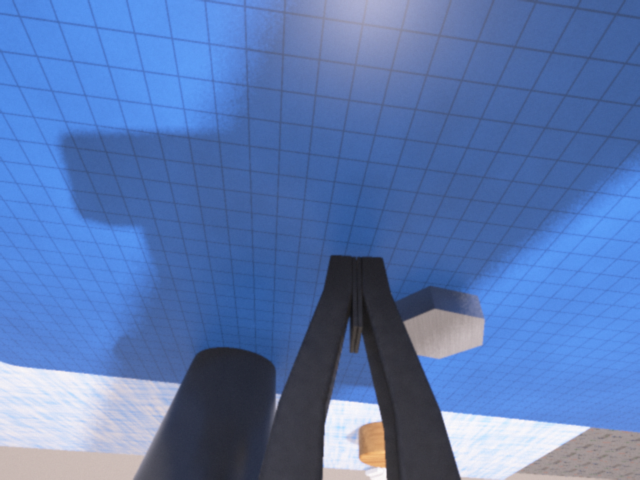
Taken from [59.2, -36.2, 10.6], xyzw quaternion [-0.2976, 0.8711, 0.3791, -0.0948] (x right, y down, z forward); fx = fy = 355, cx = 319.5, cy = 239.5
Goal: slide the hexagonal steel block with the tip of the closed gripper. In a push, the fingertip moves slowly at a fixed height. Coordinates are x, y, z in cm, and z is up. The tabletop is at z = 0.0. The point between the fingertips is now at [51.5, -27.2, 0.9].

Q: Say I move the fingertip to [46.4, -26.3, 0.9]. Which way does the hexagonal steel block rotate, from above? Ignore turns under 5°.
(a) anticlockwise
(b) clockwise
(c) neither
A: c

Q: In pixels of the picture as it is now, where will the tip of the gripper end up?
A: [422, 321]

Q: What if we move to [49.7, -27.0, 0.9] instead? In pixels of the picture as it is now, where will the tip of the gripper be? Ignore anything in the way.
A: [383, 288]

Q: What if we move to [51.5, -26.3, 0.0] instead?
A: [342, 264]
